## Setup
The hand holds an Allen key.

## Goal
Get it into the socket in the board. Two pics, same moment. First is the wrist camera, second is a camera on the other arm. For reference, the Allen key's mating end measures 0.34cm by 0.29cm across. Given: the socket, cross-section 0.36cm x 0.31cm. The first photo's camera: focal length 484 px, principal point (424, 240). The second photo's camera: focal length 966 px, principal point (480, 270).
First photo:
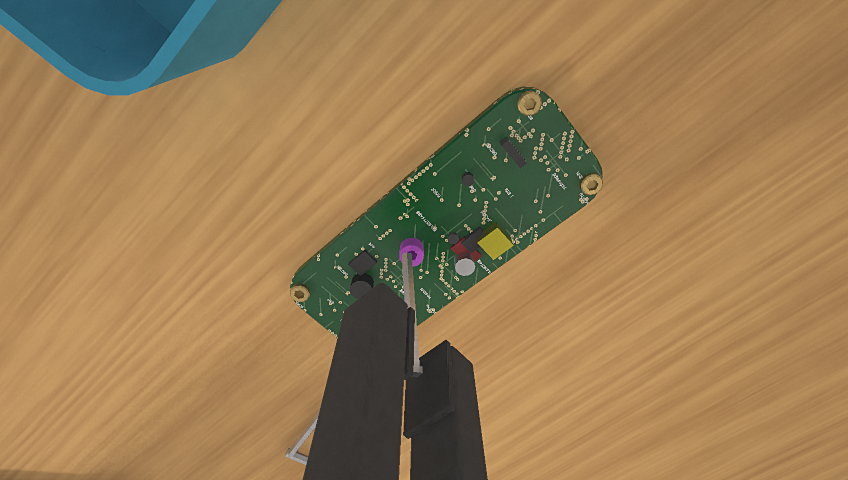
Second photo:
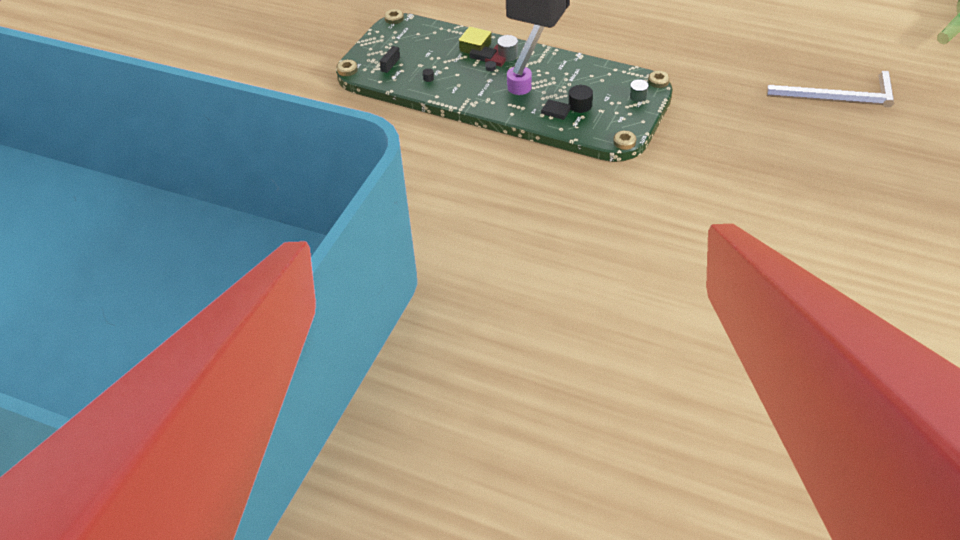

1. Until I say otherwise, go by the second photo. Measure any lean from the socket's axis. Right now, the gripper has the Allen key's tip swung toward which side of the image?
Left
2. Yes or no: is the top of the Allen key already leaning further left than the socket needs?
no
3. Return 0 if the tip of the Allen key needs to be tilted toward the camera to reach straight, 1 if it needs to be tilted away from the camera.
1
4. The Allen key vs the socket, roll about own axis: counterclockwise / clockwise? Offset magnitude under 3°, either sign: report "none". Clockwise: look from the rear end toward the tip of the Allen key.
counterclockwise
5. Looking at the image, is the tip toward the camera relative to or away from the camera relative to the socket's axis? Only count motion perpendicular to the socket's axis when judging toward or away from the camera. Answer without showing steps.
toward
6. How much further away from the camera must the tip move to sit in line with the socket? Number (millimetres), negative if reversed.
1.8
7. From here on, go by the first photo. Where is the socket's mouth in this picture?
(411, 256)
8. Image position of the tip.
(406, 254)
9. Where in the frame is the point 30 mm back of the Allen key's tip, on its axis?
(412, 351)
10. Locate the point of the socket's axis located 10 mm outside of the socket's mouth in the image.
(410, 273)
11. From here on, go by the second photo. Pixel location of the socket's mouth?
(519, 73)
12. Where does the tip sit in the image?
(516, 72)
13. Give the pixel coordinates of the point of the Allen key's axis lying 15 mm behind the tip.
(538, 27)
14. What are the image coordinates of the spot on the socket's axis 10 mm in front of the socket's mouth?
(518, 45)
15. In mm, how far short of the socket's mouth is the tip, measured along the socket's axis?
1.6 mm
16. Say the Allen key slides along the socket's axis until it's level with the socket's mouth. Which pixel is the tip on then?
(517, 77)
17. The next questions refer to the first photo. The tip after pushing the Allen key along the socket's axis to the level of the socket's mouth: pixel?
(406, 252)
